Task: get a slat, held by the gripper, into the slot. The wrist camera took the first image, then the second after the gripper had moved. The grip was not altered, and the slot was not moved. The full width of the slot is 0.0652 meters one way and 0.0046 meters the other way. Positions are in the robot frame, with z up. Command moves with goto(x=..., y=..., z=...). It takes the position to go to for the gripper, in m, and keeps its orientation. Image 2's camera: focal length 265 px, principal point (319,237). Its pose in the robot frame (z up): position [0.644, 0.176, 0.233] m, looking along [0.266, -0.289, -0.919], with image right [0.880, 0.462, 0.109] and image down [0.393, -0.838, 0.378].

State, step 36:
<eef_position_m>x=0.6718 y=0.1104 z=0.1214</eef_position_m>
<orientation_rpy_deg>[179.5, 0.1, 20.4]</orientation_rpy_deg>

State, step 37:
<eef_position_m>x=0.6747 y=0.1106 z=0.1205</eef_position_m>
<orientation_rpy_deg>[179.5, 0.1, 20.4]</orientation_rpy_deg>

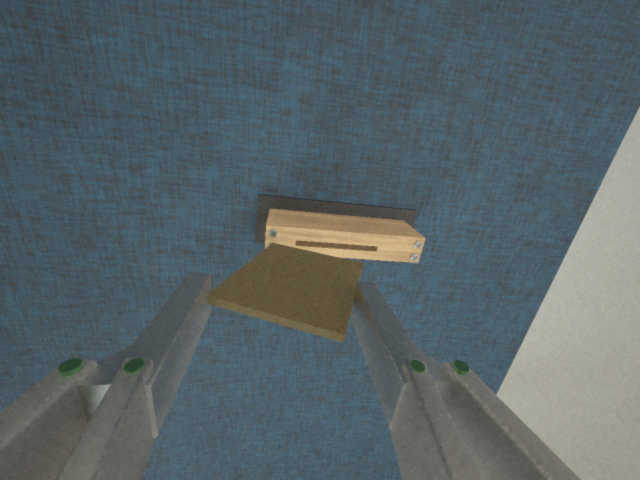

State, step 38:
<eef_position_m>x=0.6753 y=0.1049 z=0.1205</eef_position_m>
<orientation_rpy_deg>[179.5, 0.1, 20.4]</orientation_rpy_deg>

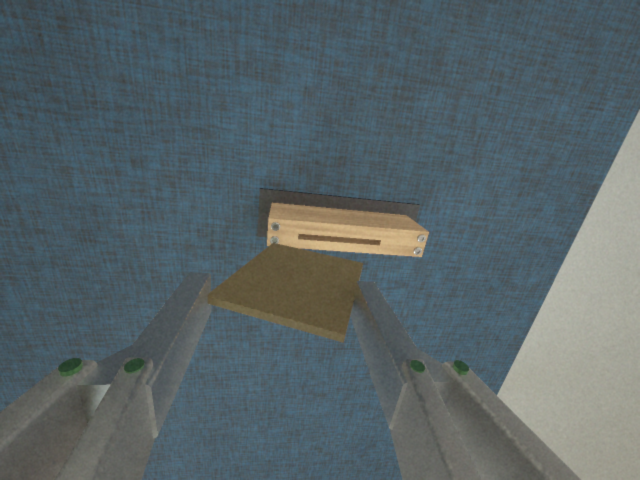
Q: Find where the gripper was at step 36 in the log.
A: x=0.6718 y=0.1104 z=0.1214
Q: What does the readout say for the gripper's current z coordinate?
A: 0.1205 m
